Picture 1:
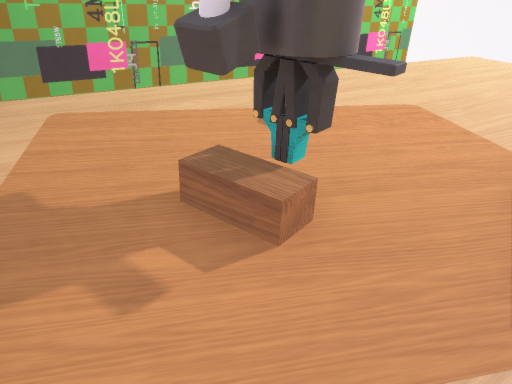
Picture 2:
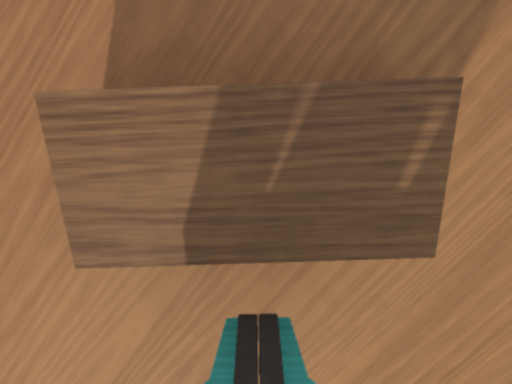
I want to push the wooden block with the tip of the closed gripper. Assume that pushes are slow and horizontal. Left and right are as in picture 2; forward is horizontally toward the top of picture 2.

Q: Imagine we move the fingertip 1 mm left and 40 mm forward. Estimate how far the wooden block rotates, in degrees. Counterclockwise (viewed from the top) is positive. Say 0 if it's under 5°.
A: 0
